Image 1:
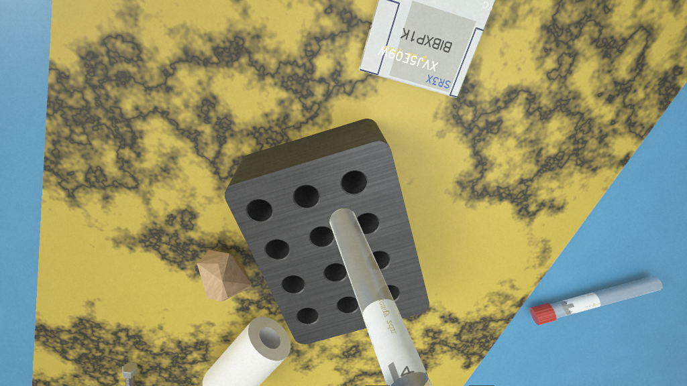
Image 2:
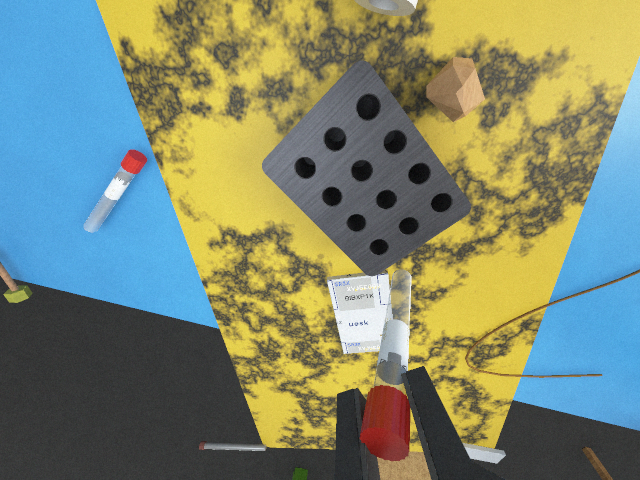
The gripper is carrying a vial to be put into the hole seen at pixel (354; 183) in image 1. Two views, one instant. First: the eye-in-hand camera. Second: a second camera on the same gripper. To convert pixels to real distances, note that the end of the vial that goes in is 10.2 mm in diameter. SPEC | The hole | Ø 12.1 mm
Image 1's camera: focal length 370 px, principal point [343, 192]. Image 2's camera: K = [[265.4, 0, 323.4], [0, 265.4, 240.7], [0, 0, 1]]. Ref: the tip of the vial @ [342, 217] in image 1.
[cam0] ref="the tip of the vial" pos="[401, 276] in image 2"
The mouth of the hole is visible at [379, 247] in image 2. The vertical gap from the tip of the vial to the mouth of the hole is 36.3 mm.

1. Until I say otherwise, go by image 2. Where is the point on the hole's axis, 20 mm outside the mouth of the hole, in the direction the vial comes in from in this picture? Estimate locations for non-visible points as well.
[382, 263]
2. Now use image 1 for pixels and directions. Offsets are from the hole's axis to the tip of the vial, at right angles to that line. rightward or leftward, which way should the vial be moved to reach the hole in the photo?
rightward
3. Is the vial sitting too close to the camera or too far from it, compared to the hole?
Too close
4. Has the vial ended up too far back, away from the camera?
No
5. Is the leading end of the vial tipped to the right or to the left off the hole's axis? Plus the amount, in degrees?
9° left
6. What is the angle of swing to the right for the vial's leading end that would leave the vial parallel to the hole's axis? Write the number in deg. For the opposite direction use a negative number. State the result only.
9
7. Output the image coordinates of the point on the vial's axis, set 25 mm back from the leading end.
[360, 264]
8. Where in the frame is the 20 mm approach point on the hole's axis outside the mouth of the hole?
[358, 202]
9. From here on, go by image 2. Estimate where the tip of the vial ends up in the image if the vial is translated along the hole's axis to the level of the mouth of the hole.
[391, 245]
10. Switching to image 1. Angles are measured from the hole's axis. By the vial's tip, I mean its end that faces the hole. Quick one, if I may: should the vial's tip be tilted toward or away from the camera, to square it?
Away
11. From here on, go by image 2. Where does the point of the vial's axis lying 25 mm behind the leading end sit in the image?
[399, 303]
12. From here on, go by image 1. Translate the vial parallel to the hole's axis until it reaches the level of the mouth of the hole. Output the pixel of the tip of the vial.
[337, 180]
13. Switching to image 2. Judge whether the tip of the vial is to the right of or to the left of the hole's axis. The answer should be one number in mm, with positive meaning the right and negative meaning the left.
8.4
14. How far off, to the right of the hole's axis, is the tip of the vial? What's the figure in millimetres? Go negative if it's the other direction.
8.4
